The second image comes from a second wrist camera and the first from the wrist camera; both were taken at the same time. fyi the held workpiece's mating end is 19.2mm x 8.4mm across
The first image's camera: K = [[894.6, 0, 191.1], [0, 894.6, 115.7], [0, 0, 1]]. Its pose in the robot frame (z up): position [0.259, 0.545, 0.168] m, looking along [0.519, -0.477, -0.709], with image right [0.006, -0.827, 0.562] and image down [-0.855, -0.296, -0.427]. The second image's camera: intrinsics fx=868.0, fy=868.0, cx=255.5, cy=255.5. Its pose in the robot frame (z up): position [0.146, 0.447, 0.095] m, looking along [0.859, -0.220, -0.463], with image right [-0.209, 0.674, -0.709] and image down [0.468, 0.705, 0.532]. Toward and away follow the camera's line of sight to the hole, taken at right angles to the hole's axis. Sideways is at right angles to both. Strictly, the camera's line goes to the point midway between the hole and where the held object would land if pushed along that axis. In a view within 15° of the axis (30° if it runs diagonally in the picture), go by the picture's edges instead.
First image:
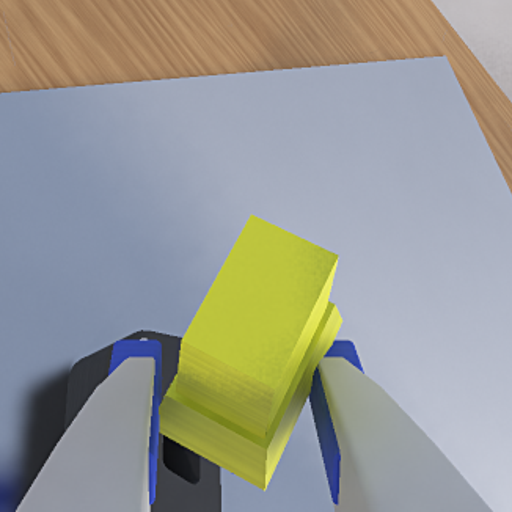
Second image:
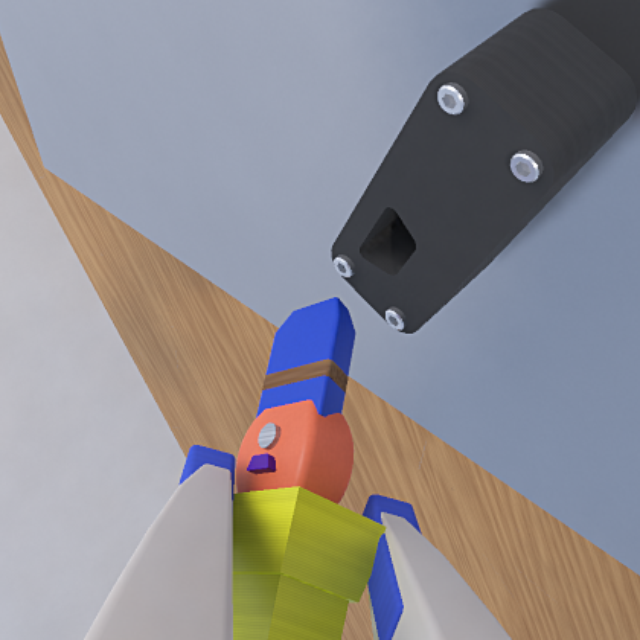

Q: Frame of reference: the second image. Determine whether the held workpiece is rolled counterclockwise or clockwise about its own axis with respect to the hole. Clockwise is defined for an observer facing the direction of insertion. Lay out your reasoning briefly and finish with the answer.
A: Across its tip, its midline runs from [313, 304] to [333, 316]
Matched to the hole, that would run from [309, 306] to [337, 314]
So it's rolled about 28° clockwise
So: Clockwise
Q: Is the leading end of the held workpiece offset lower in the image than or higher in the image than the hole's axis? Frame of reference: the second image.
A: Lower
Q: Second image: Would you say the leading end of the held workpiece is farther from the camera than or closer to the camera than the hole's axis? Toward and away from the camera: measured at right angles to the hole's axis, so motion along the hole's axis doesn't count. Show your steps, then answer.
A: The second image: tip at [323, 310], hole at [388, 245]
The first image: tip at [238, 429], hole at [182, 434]
Let g be the gap along the axis, d the offset away from the second image's camera, and s the offset downward in the second image
s ≈ 1.8 mm
In the second image it looks 18.6 mm out along the axis: 0.82 g + 0.57 d = 18.6
In the first image it looks 2.3 mm across the axis (down is positive): -0.88 d - 0.48 s = 2.3
Solving: g = 25.2 mm, d = -3.6 mm
So: Closer
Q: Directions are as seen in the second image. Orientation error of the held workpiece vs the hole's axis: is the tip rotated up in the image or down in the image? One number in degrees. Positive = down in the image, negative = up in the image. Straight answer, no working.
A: -34
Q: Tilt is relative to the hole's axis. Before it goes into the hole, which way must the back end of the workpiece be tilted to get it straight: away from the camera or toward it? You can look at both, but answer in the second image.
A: The back end must be tilted 4° away from the camera.
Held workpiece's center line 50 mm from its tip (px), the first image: [251, 357]
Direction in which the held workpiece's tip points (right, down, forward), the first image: [0.00, 0.54, 0.84]
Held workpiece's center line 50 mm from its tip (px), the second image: [274, 559]
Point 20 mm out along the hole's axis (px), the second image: [328, 295]
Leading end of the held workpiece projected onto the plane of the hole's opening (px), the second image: [401, 245]
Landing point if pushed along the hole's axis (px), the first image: [173, 448]
